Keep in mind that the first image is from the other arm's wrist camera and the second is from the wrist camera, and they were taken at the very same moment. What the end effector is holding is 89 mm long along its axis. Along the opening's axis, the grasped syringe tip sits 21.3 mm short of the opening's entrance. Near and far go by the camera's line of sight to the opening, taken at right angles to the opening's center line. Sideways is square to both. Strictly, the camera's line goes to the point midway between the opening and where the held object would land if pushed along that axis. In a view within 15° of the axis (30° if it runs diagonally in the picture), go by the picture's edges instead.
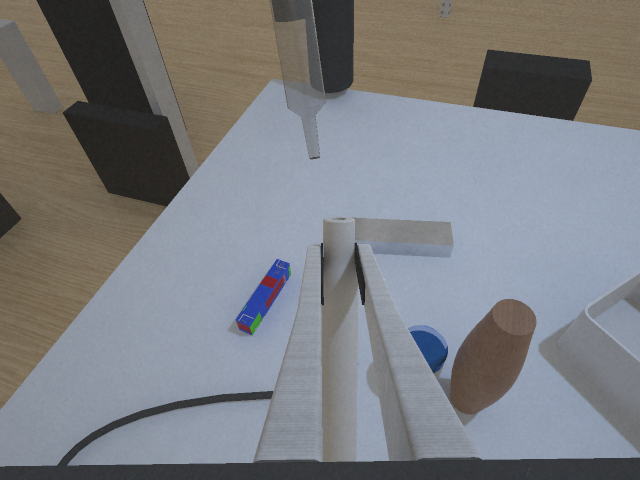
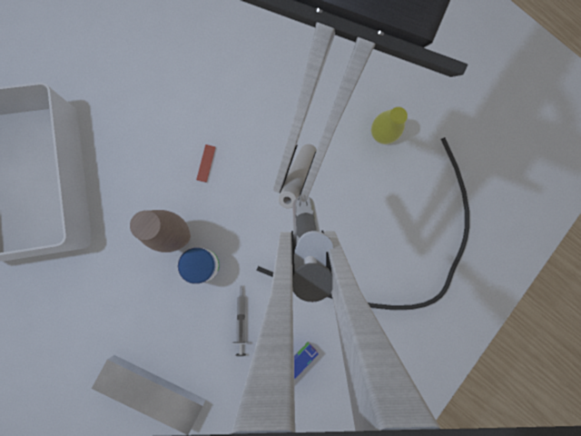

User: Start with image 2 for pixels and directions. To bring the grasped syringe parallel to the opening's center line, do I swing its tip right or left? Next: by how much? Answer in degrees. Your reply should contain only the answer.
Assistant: Right, 7.6 deg
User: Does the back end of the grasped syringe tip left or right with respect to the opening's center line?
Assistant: Right
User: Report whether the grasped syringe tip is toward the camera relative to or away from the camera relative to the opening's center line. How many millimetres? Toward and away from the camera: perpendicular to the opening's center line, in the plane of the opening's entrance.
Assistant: Toward, 16 mm
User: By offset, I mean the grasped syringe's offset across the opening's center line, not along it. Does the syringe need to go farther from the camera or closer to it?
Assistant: Farther from the camera, by 16 mm.
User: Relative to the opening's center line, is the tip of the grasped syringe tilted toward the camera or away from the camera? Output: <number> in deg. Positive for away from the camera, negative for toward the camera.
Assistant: 9.4
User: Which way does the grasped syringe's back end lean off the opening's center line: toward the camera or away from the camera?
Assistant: Toward
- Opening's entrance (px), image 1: (339, 218)
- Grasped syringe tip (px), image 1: (314, 158)
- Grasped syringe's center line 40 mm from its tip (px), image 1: (292, 9)
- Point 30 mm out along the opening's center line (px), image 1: (339, 130)
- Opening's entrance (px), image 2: (287, 200)
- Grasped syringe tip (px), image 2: (302, 197)
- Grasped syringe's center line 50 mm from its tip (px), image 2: (306, 234)
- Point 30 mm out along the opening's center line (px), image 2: (276, 223)
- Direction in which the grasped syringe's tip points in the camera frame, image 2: [-0.02, -0.36, 0.93]
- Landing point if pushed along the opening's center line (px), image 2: (308, 182)
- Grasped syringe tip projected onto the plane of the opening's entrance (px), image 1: (315, 227)
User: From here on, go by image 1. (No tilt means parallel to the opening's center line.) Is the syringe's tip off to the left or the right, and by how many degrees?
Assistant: The right, 7.9°
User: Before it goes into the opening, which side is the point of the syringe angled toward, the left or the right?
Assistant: It's angled toward the right.
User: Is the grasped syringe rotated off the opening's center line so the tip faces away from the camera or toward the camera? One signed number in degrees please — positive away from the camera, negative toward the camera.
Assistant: 9.2
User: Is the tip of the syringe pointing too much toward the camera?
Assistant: No
